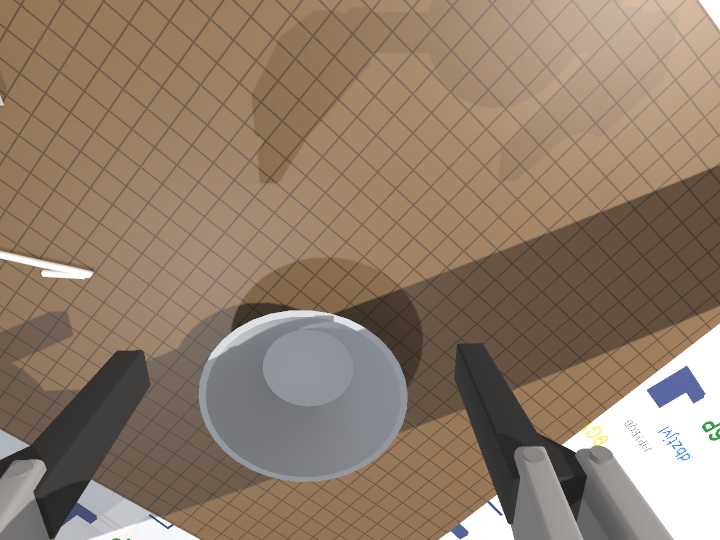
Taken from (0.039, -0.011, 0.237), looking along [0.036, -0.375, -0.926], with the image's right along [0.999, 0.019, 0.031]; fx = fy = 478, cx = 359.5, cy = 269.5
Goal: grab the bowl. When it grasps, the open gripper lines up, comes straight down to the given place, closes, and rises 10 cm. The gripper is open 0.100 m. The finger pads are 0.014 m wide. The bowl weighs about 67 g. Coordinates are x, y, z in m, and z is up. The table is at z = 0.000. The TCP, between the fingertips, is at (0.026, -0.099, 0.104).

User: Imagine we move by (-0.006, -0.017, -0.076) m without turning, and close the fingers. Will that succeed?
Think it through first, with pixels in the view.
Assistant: Open fingertips: (200, 309) and (406, 305)
Their height above the table: 0.028 m
Way in: clear.
The fingers overlap it by 0.006 m from their tips.
They only catch its edge, so the first finger pushes it aside.
Answer: No.

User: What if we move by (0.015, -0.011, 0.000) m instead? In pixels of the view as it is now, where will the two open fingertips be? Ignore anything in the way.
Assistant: (197, 397) and (495, 390)

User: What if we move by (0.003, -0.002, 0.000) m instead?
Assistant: (158, 373) and (465, 366)

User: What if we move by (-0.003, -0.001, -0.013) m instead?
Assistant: (153, 350) and (439, 344)

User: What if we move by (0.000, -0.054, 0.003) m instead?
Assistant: (167, 501) and (444, 493)
